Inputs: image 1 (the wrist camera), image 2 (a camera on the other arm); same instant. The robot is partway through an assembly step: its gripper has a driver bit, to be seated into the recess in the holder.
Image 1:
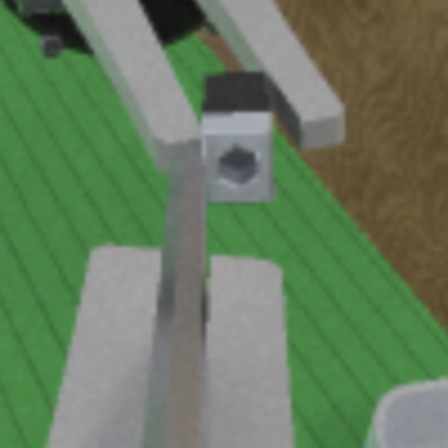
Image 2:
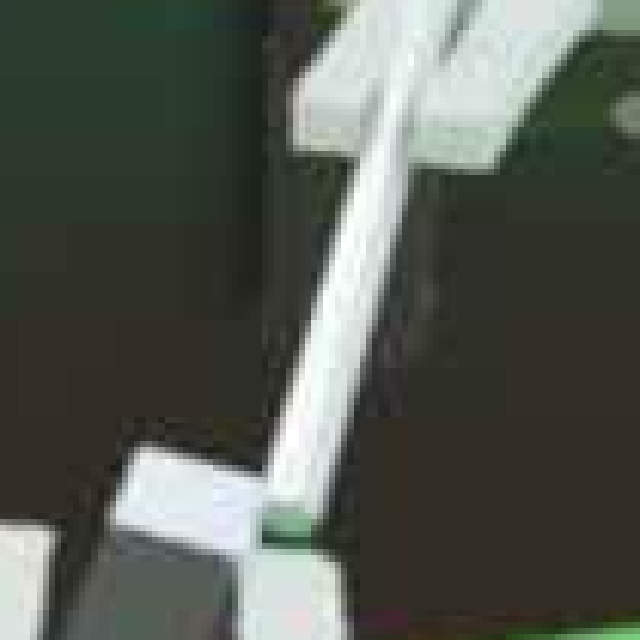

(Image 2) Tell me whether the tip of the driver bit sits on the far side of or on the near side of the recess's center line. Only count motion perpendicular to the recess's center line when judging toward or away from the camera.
near side

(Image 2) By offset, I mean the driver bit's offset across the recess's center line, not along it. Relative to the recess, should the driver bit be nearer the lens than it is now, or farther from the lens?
Farther

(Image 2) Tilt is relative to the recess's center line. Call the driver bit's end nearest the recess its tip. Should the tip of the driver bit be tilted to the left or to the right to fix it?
The tip should be tilted to the left.

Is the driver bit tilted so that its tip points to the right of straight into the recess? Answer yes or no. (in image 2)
yes

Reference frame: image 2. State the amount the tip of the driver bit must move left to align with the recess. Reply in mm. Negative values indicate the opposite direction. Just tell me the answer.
+6

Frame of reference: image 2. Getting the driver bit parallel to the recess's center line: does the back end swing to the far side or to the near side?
far side

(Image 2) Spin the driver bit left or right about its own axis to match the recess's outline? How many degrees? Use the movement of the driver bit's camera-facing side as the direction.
Can't tell exactly from this view: probably between 34° left and 4° left. A closer look or another angle would help.
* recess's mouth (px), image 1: (238, 167)
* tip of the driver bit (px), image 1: (189, 167)
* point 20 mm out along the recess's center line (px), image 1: (241, 242)
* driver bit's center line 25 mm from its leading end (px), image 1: (185, 245)
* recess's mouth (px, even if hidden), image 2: (200, 502)
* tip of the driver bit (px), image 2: (285, 519)
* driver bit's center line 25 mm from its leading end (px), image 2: (361, 250)
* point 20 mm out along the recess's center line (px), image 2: (274, 299)
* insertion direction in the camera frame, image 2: [-0.33, 0.61, -0.72]
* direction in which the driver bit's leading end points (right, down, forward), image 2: [-0.31, 0.67, -0.67]
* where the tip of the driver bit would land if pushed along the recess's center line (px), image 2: (284, 522)
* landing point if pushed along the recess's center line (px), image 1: (189, 166)

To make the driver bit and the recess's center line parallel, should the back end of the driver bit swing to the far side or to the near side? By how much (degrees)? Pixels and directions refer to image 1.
4° to the far side

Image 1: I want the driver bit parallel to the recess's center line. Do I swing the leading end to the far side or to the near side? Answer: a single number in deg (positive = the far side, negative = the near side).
-4
